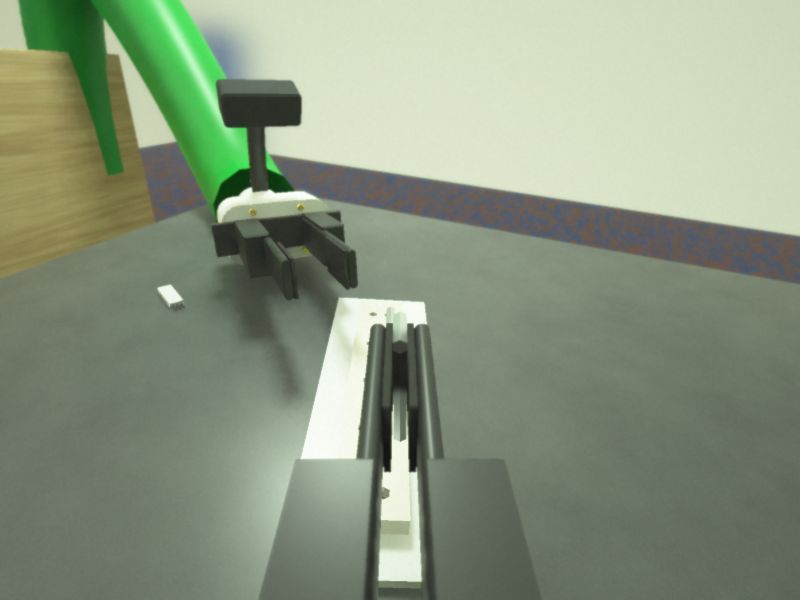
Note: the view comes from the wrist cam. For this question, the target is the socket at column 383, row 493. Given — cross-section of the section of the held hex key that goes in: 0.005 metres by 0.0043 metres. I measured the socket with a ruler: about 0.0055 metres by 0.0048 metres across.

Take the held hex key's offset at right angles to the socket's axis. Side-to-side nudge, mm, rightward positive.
-4.1 mm
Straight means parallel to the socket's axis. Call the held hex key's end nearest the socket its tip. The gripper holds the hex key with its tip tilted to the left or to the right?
The tip is tilted to the right.
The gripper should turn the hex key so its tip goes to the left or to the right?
So the tip goes to the left.
